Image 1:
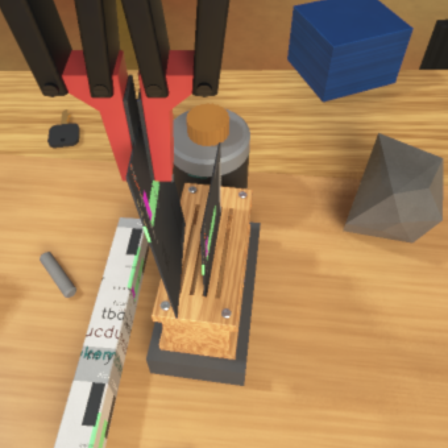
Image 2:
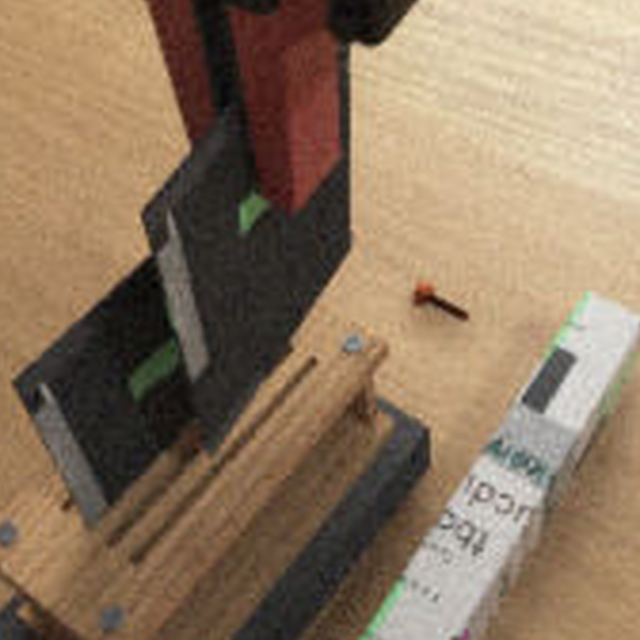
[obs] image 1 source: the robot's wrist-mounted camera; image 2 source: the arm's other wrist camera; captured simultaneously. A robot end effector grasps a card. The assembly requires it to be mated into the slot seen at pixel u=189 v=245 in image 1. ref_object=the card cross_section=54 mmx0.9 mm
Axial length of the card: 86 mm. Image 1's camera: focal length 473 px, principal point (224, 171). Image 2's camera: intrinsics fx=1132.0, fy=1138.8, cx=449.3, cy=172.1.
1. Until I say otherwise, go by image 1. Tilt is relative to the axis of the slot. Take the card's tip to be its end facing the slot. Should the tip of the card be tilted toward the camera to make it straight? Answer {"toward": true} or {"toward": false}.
{"toward": false}

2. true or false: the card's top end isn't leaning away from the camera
false

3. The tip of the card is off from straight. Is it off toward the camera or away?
toward

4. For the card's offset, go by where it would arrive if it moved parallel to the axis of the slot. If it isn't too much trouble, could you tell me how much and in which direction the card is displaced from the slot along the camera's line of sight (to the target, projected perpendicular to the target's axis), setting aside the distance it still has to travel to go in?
20 mm toward the camera

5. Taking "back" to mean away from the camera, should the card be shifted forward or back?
back

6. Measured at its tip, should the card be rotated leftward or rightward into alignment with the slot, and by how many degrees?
Leftward, 6°

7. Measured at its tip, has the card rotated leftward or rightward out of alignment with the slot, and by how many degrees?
Rightward, 6°

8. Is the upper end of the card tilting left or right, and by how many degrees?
Left, 6 degrees

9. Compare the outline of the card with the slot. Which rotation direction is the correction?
Clockwise

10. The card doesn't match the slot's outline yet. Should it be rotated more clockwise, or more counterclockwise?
It should be rotated more clockwise.

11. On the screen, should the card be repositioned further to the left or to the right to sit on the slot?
It should be repositioned further to the right.

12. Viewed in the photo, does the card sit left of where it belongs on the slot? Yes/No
Yes

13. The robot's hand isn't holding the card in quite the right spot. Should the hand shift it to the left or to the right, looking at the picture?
It should shift it to the right.
